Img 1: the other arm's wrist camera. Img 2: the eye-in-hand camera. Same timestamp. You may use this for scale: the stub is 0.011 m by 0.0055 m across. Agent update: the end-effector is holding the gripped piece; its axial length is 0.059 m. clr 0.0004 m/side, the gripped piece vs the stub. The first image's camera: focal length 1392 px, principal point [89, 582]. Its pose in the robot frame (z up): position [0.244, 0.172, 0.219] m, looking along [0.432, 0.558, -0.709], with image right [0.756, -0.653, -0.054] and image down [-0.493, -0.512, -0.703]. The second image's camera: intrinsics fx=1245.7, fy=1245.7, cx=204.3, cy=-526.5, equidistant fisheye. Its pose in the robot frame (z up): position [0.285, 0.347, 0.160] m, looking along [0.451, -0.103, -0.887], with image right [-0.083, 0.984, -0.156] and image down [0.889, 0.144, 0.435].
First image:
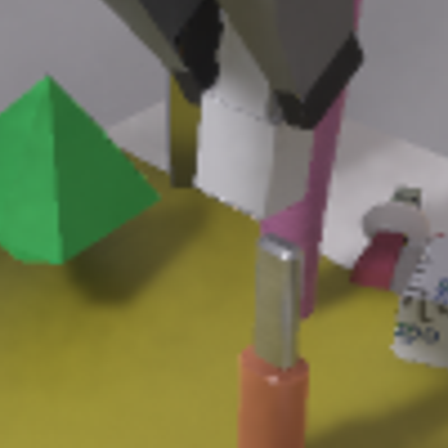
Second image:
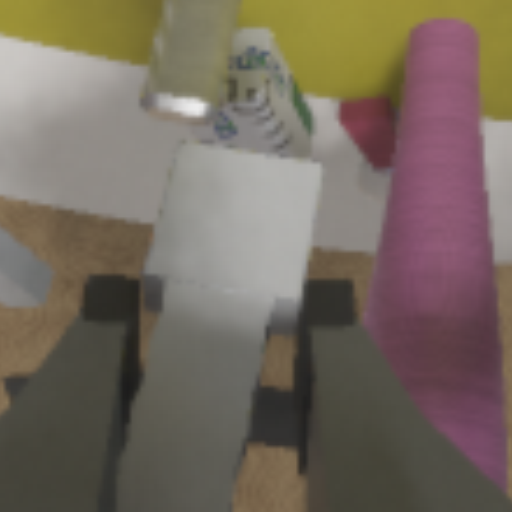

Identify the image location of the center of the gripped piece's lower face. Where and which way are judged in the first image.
[249, 192]

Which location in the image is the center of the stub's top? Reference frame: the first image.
[280, 241]

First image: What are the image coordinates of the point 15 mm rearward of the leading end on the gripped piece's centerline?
[257, 122]

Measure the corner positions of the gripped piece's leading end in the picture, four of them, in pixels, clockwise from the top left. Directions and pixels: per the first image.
[193, 186], [236, 164], [306, 198], [264, 221]

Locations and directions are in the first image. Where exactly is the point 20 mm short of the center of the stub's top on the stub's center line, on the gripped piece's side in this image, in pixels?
[285, 150]

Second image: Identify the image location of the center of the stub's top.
[177, 117]

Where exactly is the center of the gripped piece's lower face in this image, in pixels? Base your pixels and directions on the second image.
[249, 174]

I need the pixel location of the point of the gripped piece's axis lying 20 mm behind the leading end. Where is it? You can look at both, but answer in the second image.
[219, 307]

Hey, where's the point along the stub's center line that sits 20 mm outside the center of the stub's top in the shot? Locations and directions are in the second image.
[149, 242]

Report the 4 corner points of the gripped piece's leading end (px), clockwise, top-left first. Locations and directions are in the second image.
[177, 138], [325, 161], [318, 207], [178, 184]

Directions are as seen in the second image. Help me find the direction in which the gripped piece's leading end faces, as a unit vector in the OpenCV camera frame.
[0.20, -0.49, 0.85]

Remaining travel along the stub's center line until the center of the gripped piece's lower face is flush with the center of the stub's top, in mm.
6.1 mm

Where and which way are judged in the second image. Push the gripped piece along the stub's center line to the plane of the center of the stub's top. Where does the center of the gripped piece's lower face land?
[255, 137]

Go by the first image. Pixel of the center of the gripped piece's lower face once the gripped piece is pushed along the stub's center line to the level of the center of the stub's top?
[248, 218]

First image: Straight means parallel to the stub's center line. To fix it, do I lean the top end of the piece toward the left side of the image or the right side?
Left side

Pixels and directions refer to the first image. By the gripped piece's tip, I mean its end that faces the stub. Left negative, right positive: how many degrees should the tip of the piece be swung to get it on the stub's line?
4°

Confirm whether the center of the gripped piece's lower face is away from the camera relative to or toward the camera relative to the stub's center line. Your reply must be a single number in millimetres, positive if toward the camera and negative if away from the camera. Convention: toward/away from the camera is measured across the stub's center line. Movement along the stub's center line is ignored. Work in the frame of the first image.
-8.6

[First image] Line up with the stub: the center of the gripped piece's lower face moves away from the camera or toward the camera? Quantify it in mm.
Toward, 8.6 mm

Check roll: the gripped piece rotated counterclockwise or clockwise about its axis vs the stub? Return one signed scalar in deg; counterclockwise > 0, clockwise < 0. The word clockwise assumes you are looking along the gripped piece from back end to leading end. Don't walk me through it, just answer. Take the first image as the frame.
+4

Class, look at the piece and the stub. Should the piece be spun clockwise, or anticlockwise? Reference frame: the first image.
clockwise

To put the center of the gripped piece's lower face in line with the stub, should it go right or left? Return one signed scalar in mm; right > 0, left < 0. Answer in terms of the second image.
-10.8

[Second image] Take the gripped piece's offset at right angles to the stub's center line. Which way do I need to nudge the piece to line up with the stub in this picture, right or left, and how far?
Left, 10.8 mm
